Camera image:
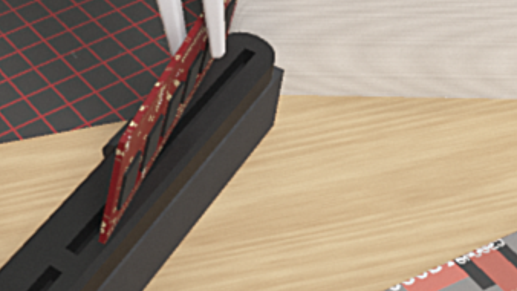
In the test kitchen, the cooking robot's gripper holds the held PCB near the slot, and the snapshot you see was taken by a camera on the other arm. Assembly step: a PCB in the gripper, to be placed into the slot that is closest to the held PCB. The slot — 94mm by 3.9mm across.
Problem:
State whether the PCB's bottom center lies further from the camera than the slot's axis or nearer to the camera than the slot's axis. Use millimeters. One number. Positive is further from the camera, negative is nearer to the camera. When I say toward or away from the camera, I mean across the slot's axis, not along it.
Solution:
+4.4
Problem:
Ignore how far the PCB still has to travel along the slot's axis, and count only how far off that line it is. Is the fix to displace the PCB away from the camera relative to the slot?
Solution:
No
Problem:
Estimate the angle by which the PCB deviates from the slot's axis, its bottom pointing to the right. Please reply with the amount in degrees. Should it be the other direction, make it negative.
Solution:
-6.1
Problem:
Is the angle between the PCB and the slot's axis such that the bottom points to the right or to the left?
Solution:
left
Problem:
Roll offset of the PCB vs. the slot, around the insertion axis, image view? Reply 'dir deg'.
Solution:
ccw 9.2
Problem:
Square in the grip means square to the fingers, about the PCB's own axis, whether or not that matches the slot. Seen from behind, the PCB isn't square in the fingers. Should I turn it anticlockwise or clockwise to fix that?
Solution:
anticlockwise
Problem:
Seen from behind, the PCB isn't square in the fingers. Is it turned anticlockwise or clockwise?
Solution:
clockwise
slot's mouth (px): [170, 140]
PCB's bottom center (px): [170, 126]
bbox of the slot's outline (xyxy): [65, 48, 256, 255]
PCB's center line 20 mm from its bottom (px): [184, 74]
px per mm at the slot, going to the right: 3.7
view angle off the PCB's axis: 44.5°
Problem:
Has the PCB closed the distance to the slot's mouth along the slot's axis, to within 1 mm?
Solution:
yes
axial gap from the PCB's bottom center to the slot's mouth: 0.9 mm
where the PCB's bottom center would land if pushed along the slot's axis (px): [170, 128]
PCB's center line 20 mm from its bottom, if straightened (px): [175, 72]
